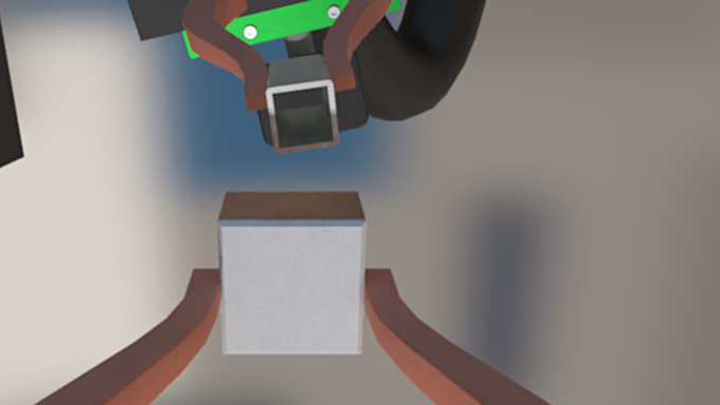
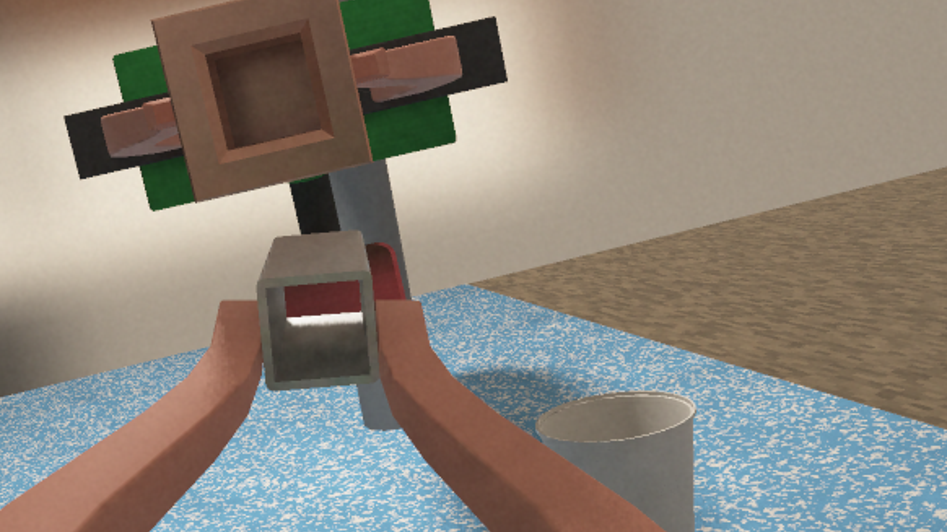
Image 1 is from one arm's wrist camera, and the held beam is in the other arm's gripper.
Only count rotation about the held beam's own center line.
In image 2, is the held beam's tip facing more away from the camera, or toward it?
away
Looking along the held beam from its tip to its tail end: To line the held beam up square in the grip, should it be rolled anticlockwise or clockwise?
anticlockwise
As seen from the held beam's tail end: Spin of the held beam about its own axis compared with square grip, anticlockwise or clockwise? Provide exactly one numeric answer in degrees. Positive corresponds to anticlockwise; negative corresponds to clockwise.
5
